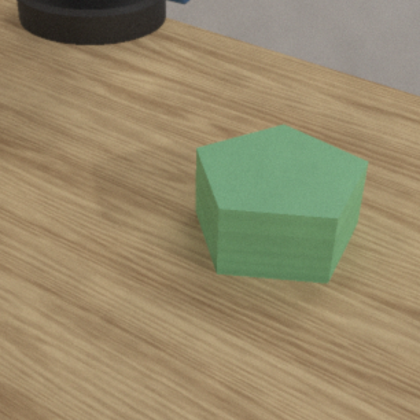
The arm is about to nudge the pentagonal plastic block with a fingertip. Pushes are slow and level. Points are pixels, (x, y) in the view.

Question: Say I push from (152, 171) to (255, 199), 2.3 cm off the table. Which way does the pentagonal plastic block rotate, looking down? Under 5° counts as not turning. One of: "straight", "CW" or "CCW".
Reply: CCW
